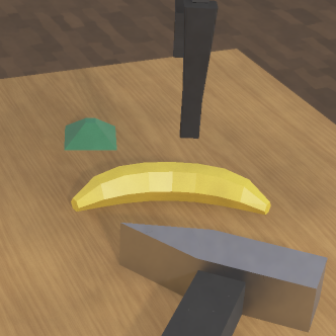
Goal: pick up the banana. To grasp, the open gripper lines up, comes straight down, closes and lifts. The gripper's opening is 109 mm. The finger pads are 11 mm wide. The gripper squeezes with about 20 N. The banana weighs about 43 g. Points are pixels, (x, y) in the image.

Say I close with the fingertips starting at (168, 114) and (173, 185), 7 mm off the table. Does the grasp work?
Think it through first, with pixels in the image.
Way in: a finger hits the banana at (171, 166).
Answer: No.
